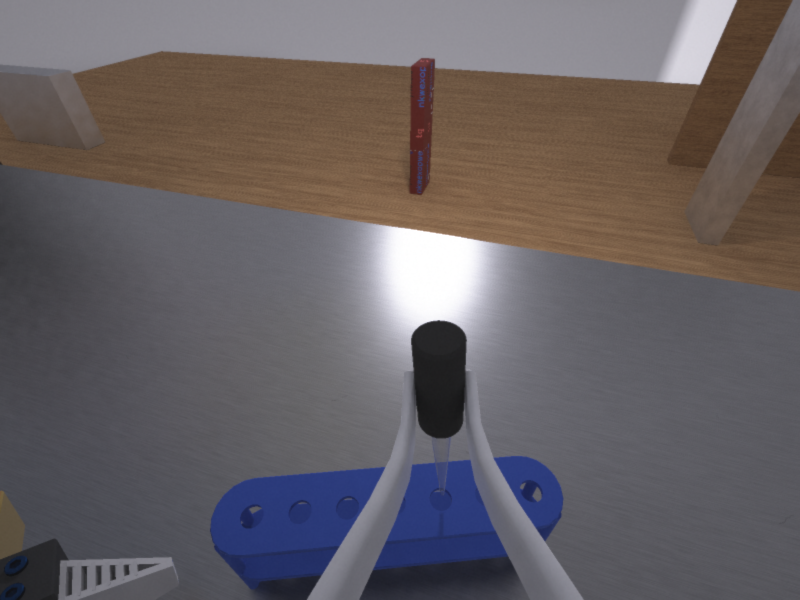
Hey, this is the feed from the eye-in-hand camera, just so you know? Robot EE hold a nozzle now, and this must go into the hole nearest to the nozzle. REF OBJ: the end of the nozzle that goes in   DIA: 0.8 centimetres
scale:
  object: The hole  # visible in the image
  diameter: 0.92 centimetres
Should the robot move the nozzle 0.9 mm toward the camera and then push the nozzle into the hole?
Not yet. Tilt the nozzle's upper end 4.2° right, pivoting on its tip. Then make that move, and slide it straight in.
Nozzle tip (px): [442, 493]
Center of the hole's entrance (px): [440, 499]
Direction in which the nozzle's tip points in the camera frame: [0.08, 0.75, 0.65]
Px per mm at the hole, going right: 2.5
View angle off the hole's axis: 22.9°
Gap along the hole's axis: 3.3 mm
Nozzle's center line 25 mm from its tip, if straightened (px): [446, 463]
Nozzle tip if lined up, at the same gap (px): [441, 495]
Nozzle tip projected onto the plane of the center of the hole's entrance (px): [441, 497]
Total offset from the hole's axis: 0.9 mm
